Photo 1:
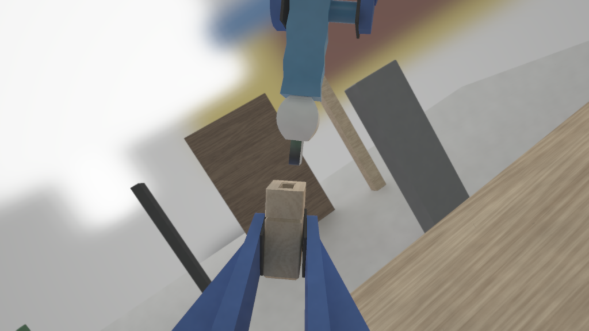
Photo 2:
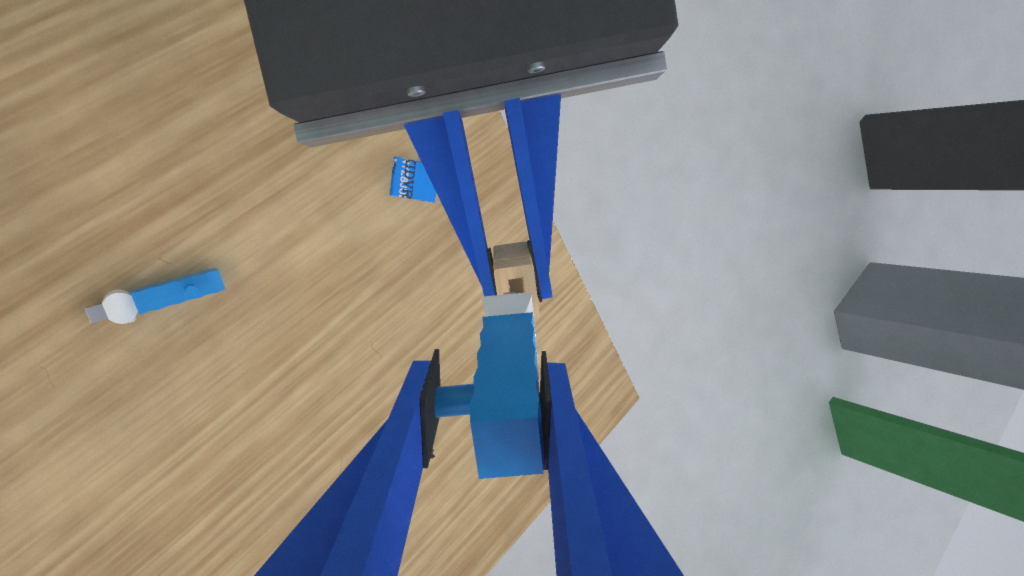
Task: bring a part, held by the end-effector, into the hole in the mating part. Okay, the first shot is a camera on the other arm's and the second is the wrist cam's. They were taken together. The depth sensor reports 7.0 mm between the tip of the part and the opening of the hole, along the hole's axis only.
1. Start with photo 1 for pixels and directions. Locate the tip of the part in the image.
(295, 163)
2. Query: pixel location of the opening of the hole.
(287, 185)
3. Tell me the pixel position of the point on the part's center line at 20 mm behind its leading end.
(301, 101)
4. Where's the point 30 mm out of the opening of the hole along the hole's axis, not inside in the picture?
(292, 90)
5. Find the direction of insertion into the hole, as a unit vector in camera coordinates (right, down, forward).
[-0.05, 0.99, 0.14]
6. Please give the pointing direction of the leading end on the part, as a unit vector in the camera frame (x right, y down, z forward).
[-0.10, 0.99, 0.12]
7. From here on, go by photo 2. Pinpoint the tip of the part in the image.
(511, 305)
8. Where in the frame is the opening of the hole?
(517, 293)
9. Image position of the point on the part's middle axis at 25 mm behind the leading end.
(510, 345)
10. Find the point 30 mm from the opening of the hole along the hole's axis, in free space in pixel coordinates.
(522, 334)
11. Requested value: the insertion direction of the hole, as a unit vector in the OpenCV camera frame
[-0.04, -0.33, 0.94]
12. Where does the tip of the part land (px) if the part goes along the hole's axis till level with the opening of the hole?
(510, 297)
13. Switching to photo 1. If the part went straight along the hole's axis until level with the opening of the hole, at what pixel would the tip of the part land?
(294, 185)
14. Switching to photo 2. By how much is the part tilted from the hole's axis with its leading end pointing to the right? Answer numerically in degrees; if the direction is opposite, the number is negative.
+3
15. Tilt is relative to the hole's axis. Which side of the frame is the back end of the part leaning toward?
Left
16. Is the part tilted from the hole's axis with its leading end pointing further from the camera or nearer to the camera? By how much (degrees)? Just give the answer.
1° nearer
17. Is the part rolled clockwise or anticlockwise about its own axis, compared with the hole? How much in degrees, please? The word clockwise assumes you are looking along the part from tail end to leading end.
2° clockwise
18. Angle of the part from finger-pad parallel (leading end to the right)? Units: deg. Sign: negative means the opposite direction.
0
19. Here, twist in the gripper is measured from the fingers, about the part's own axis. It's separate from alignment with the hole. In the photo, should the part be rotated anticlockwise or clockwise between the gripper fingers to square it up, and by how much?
It should be rotated 7° clockwise between the fingers.
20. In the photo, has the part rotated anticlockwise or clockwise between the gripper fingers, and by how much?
It has rotated 7° anticlockwise between the fingers.
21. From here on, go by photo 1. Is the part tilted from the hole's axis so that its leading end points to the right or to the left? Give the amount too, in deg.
3° left
